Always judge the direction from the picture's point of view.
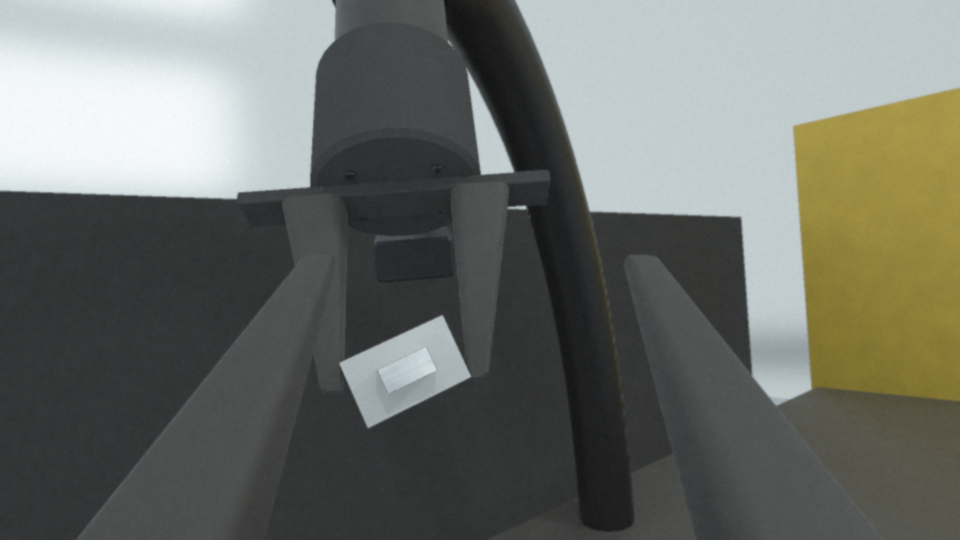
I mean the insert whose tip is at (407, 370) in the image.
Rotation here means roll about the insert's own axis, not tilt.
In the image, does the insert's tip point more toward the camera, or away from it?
toward
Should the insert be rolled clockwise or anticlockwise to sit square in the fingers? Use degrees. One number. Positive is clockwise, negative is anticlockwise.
20
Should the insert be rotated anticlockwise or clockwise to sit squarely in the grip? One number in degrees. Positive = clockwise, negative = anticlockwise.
20
